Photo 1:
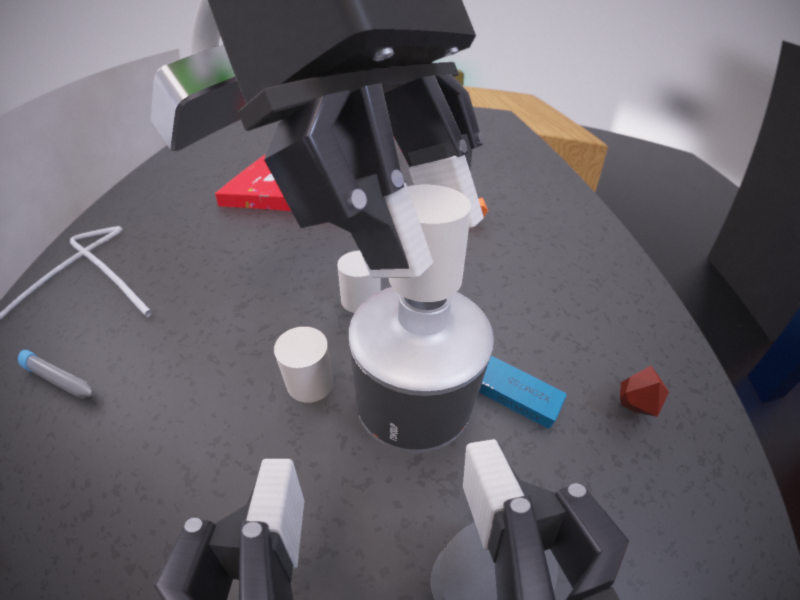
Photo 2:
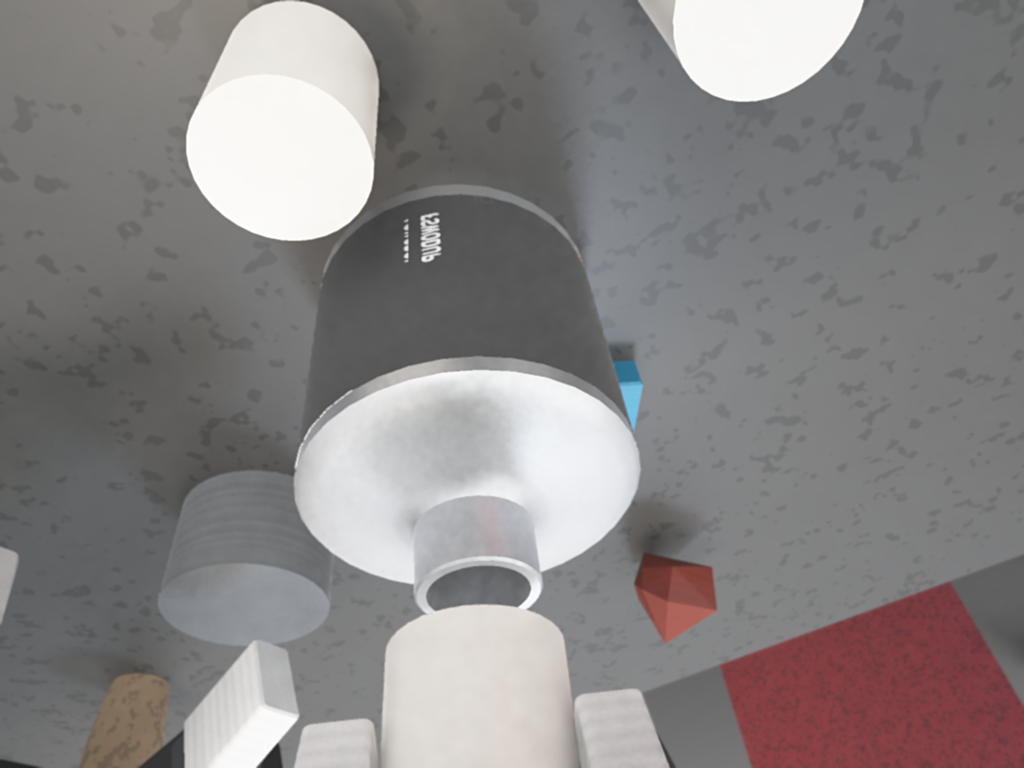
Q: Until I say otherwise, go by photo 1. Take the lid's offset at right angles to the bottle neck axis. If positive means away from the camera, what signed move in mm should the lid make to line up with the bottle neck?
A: +1 mm

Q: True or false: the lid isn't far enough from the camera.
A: True

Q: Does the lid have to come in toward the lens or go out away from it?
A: out

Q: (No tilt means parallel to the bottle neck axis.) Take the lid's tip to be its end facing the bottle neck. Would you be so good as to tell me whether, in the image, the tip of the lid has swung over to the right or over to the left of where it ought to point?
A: It has swung 2° over to the right.

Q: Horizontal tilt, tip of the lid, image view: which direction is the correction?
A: Left
